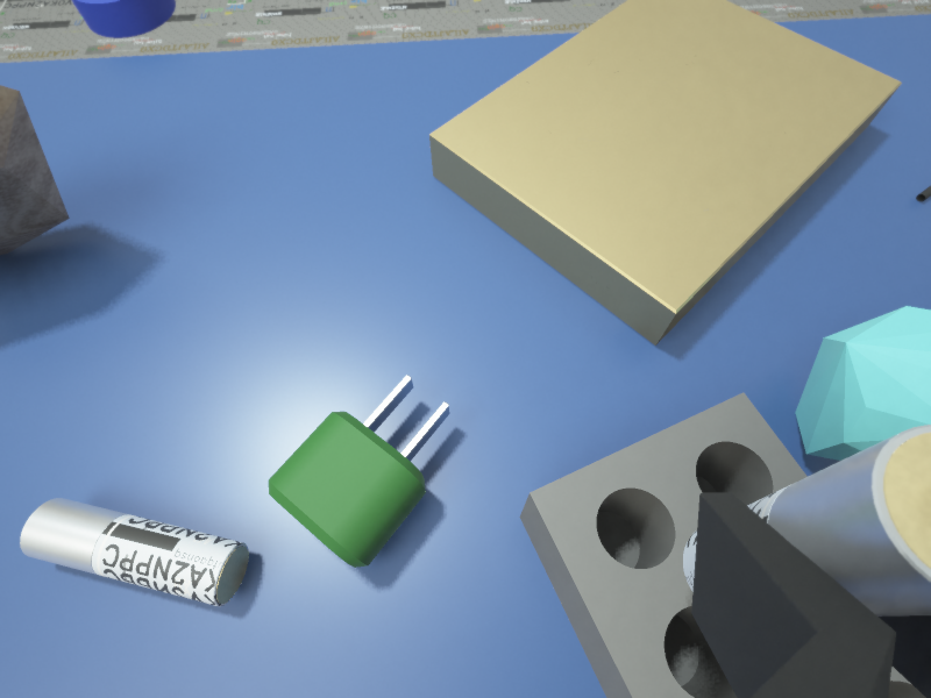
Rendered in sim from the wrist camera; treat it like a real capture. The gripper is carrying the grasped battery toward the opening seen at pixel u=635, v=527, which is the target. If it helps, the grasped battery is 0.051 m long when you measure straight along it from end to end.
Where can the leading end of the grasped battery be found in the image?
(727, 569)

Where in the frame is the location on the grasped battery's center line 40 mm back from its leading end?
(891, 530)

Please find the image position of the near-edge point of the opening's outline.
(600, 540)

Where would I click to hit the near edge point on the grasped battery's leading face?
(688, 585)

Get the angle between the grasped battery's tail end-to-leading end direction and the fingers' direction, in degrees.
36°

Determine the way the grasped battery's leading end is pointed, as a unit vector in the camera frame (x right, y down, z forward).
[0.05, 0.46, 0.89]

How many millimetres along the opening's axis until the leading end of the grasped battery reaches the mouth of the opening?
20.6 mm

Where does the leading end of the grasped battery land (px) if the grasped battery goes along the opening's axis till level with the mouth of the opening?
(683, 579)

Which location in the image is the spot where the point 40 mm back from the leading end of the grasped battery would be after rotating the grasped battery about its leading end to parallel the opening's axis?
(907, 529)

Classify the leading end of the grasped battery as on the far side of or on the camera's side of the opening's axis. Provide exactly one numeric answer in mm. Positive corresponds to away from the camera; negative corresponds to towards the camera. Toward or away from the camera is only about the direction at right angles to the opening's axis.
4.2

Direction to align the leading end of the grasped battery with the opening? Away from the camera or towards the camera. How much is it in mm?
Towards, 4.2 mm

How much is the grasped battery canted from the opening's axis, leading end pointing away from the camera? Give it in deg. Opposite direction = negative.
2

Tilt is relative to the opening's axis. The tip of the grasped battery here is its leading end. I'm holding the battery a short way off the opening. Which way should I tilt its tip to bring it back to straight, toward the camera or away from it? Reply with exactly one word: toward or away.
toward
